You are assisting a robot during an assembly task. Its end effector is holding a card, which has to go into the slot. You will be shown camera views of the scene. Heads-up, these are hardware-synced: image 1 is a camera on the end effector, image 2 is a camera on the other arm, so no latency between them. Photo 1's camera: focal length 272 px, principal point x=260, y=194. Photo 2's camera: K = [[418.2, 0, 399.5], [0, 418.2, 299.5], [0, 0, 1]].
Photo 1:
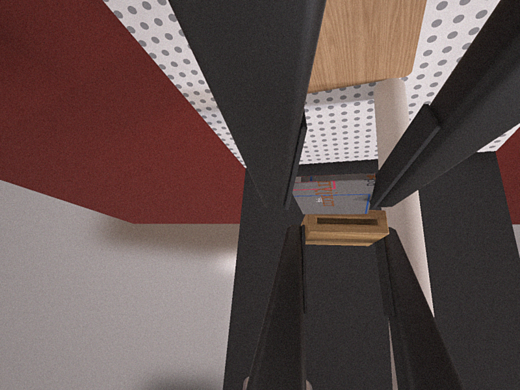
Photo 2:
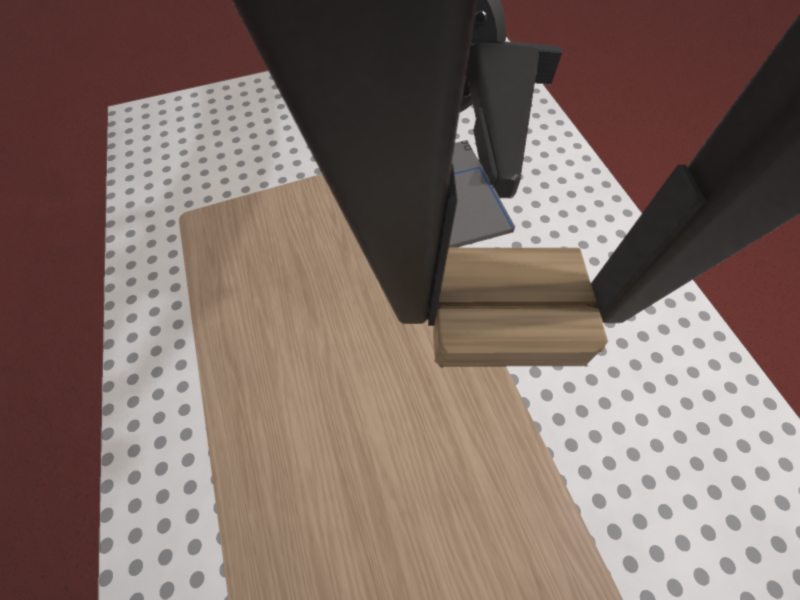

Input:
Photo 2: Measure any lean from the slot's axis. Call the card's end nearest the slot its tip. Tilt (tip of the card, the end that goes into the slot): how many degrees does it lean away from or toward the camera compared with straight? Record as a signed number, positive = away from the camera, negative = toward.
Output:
6°

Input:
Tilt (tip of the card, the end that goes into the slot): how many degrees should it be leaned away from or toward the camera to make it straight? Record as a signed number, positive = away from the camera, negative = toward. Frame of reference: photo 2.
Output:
-6°

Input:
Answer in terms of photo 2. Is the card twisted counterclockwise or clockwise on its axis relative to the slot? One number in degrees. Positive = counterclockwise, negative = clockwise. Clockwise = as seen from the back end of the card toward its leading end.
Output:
-3

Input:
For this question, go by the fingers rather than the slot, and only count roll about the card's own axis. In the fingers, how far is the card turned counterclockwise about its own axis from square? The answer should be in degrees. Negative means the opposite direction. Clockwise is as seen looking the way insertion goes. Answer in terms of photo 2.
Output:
-6

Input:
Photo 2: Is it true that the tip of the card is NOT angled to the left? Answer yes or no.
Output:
yes

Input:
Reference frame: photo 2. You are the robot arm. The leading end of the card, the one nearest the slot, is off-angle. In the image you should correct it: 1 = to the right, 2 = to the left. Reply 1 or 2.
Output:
2
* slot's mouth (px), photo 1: x=347, y=221
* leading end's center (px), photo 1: x=334, y=211
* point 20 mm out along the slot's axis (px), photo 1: x=364, y=203
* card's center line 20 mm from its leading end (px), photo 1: x=331, y=193
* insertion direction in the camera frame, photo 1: [0.02, 0.38, 0.93]
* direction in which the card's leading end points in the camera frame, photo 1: [0.29, 0.35, 0.89]
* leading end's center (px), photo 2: x=467, y=242
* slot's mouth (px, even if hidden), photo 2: x=501, y=260
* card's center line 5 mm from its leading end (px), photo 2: x=460, y=226
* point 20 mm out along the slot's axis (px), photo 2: x=490, y=196
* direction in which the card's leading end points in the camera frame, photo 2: [0.29, 0.83, -0.47]
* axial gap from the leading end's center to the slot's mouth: 6.4 mm
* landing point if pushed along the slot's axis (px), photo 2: x=470, y=264
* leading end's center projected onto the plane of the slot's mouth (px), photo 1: x=330, y=216

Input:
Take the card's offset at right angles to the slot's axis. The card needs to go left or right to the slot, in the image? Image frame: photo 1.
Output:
Right

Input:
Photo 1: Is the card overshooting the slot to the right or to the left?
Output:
left
